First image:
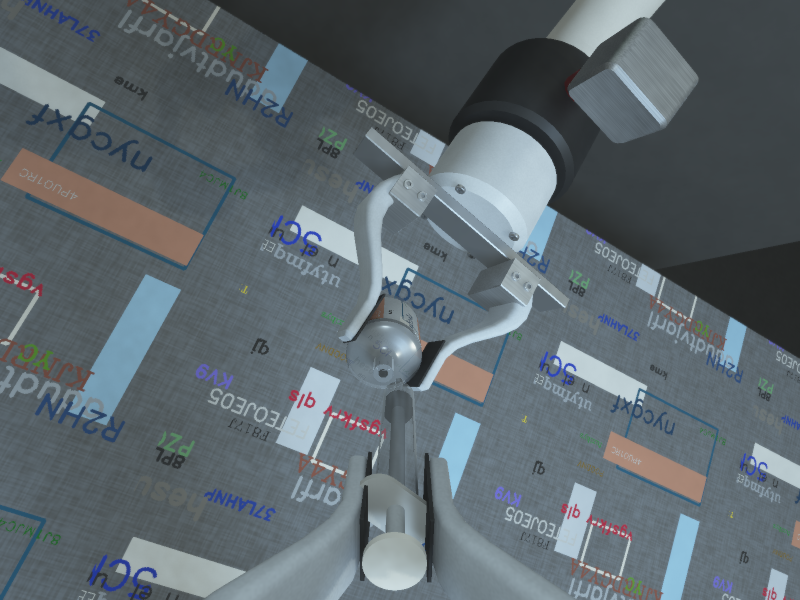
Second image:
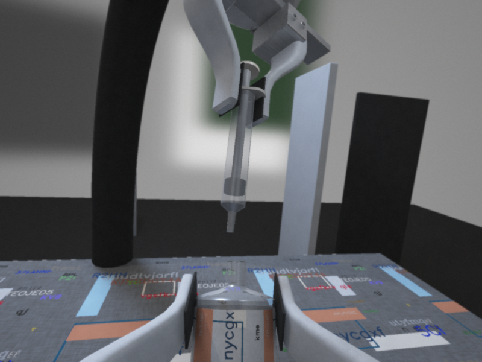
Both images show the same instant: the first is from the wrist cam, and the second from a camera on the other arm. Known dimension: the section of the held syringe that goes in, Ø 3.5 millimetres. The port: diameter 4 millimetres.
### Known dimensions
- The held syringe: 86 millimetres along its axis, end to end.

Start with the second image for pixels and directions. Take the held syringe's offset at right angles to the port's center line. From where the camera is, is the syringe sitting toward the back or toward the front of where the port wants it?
front

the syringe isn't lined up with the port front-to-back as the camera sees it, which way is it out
forward, toward the camera

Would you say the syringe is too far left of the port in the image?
Yes

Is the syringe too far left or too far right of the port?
left

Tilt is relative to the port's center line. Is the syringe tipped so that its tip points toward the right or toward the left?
Its tip points toward the left.

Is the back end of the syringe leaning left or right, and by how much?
Right, 4°

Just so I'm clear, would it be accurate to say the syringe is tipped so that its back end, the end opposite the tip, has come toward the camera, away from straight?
Yes

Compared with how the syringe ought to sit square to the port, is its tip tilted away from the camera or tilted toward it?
Away from the camera
